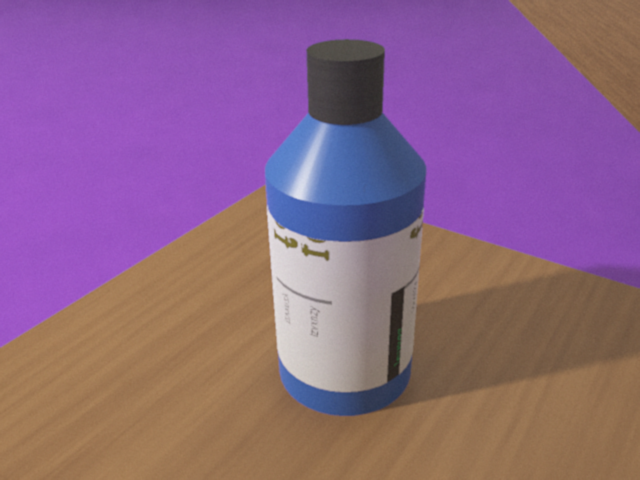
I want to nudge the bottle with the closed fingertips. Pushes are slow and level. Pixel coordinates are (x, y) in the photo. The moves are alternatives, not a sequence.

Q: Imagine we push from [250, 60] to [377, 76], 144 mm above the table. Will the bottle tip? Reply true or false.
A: true

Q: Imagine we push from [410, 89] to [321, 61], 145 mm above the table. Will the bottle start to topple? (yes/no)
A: yes
